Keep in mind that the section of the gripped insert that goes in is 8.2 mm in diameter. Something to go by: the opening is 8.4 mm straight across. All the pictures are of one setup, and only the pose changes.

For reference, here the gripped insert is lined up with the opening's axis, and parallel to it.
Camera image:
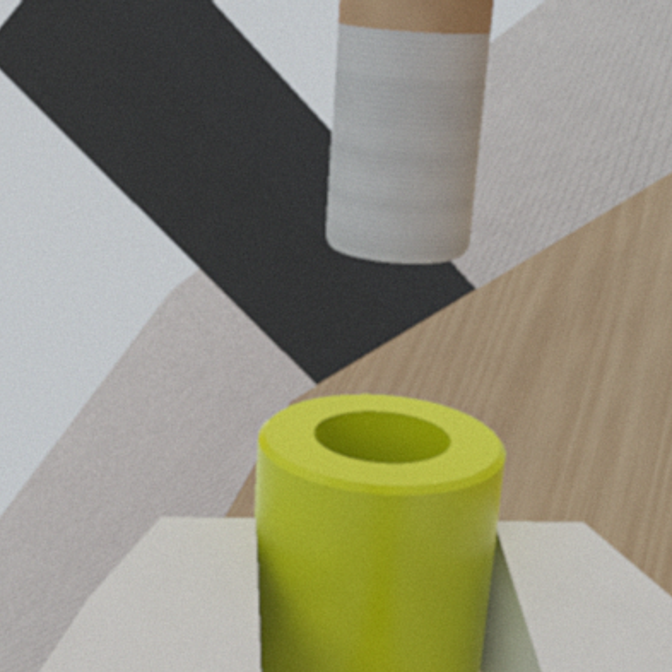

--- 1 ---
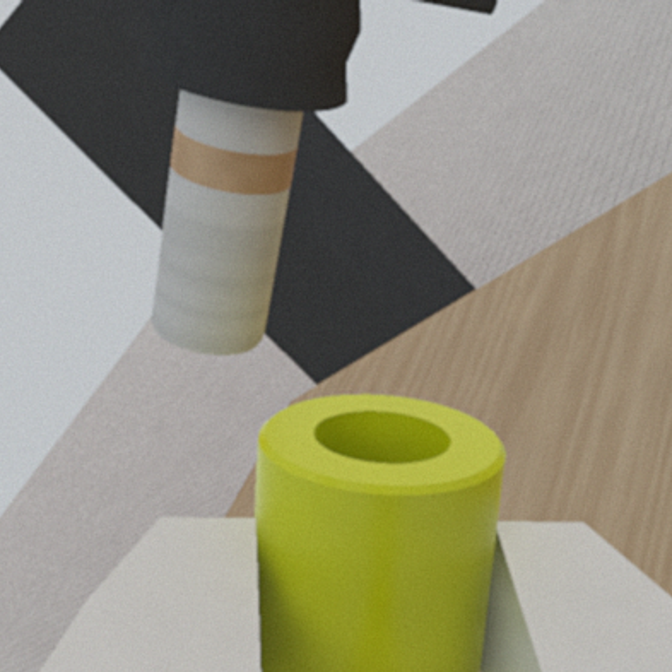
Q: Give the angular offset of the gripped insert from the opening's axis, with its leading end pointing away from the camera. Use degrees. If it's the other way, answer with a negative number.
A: 6.8
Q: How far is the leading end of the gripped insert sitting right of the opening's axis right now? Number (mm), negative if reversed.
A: -12

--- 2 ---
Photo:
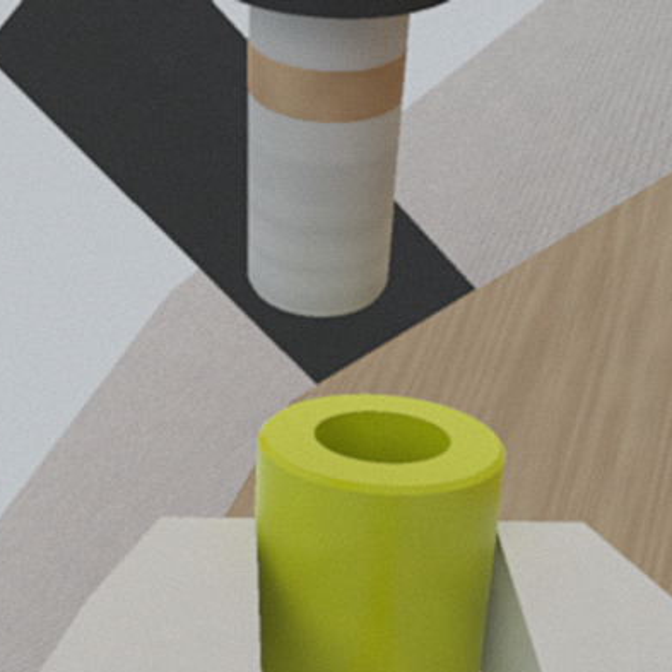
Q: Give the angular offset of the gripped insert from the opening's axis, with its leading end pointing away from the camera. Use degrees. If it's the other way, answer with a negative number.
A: 18.1
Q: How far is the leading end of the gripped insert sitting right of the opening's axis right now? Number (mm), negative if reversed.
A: -4

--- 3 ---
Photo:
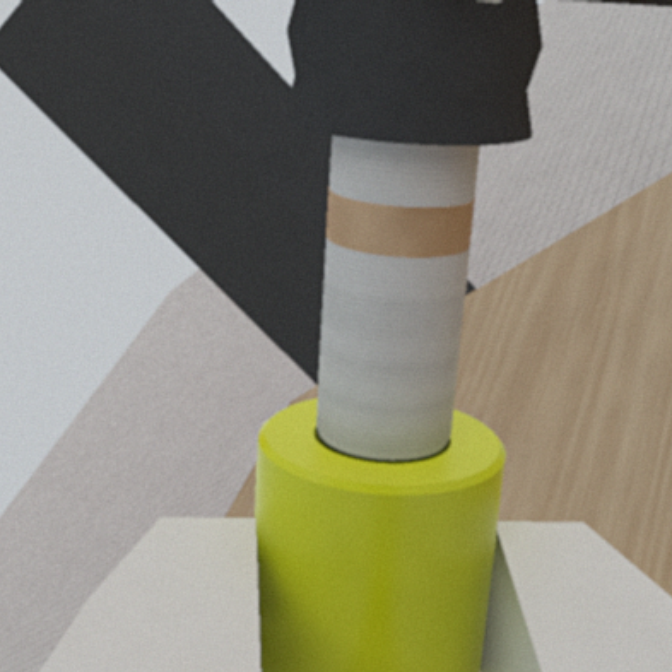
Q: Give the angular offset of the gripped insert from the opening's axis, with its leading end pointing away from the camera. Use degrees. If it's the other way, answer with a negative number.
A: 0.0
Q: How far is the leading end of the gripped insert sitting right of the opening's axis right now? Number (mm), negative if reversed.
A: 0

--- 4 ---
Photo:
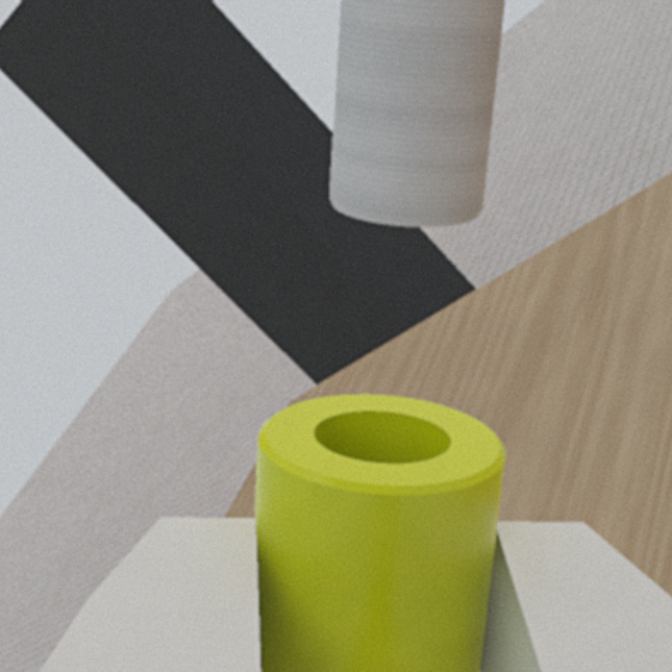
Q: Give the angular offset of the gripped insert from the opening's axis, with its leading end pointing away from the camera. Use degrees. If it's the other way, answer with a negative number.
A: 2.1
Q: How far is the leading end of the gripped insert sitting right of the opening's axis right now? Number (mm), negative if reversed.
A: 0

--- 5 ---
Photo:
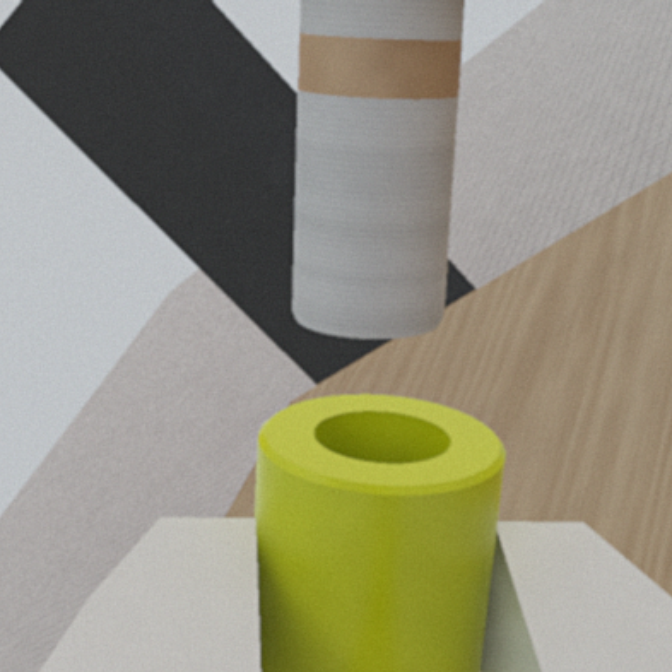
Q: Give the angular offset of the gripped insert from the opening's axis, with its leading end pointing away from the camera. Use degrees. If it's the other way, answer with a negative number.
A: -2.0
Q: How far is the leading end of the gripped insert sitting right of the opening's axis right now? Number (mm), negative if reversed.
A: -1

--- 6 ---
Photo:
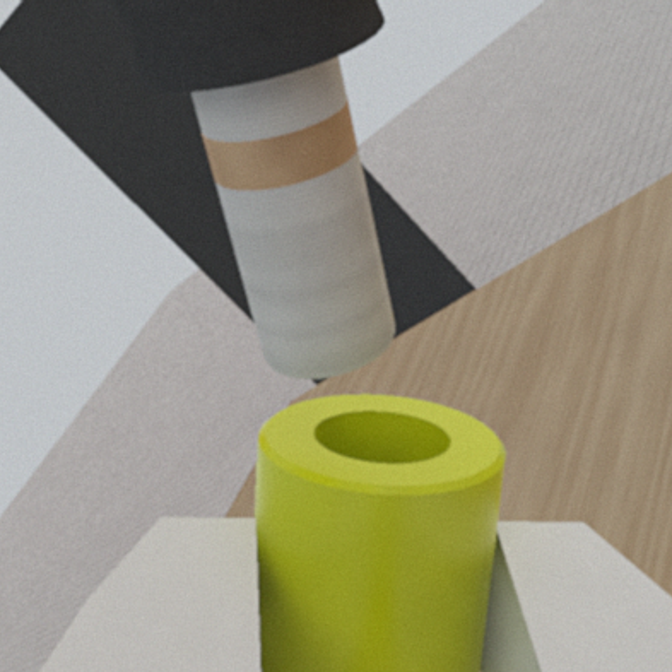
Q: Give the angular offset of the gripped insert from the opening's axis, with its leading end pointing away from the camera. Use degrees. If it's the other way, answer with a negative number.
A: 10.7
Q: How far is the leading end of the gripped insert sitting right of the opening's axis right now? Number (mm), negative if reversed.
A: -4

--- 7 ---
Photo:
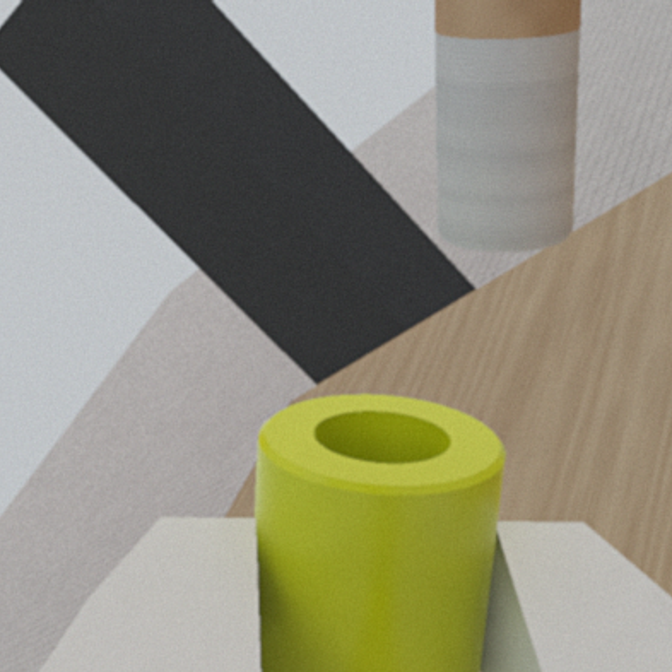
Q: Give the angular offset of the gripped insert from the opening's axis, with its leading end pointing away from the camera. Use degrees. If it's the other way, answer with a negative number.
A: 4.2
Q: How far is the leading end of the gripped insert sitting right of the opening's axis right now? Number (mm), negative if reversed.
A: 6
